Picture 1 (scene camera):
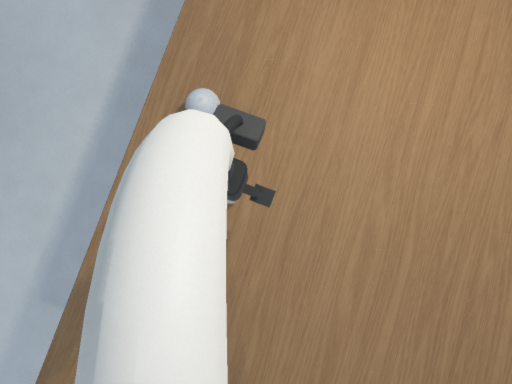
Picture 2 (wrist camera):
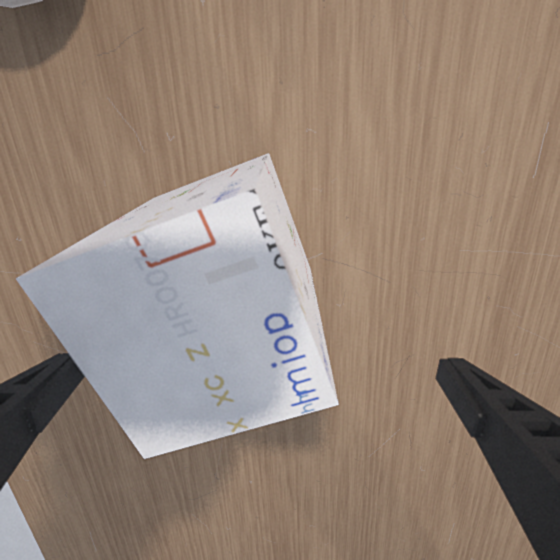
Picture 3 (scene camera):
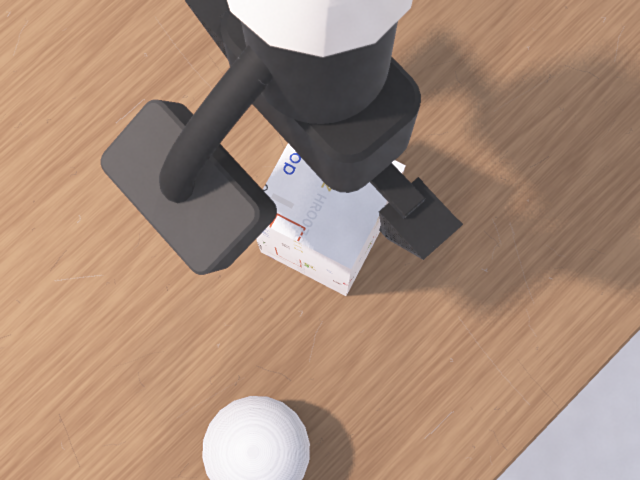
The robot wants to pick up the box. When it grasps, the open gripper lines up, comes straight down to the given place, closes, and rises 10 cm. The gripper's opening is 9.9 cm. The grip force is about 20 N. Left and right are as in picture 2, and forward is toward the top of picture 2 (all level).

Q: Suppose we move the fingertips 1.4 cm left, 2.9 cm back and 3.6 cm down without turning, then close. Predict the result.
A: It slips out as the fingers close.

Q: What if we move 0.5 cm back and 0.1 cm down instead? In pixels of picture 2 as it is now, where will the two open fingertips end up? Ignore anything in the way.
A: (90, 377) and (432, 380)

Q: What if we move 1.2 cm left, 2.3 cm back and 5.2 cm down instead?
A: (128, 334) and (354, 336)

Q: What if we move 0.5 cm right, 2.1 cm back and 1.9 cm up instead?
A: (87, 474) and (472, 478)

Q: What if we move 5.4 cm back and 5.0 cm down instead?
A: (163, 394) and (374, 396)

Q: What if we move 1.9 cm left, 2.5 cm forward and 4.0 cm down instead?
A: (72, 237) and (349, 240)
